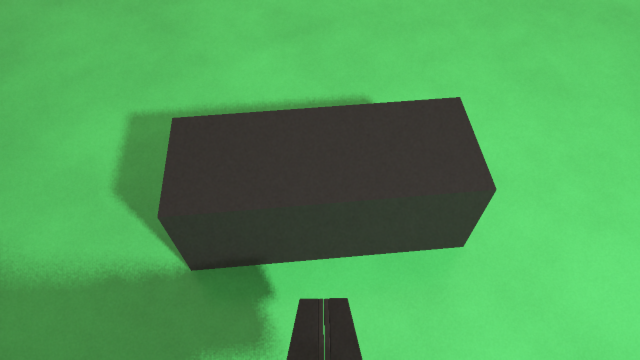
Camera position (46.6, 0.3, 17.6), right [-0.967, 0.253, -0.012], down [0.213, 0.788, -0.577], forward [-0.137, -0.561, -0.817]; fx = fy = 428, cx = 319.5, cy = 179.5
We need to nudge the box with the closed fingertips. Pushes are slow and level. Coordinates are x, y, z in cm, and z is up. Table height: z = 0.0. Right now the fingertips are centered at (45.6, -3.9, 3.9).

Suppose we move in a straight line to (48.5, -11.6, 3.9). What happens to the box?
It slides, and turns clockwise by about 30° (seen from above).
